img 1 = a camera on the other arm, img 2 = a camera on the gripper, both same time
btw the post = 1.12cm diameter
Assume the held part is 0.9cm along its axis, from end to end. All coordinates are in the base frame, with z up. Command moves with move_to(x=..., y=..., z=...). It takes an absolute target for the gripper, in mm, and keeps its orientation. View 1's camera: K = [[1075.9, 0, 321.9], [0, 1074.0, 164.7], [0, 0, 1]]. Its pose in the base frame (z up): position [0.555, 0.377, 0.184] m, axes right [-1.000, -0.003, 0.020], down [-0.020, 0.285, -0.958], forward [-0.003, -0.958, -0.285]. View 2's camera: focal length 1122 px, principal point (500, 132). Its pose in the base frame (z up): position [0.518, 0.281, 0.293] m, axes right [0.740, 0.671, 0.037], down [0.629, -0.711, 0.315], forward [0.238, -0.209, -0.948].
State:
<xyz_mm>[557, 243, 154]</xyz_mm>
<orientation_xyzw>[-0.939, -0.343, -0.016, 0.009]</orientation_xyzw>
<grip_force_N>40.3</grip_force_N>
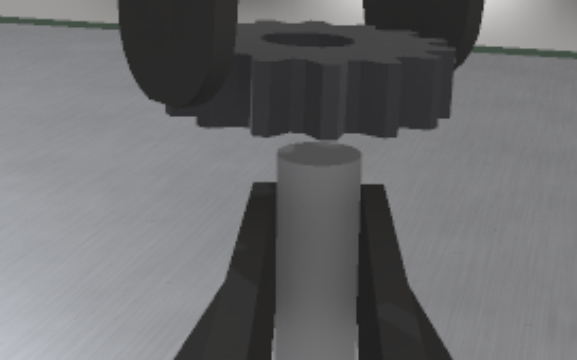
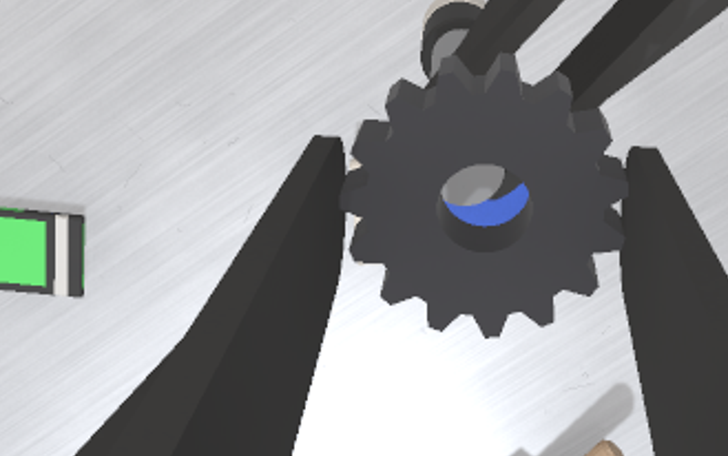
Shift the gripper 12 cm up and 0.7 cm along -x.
move_to(x=550, y=243, z=274)

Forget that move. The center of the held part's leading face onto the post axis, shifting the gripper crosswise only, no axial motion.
move_to(x=555, y=241, z=154)

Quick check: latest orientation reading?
[-0.939, -0.343, -0.016, 0.009]
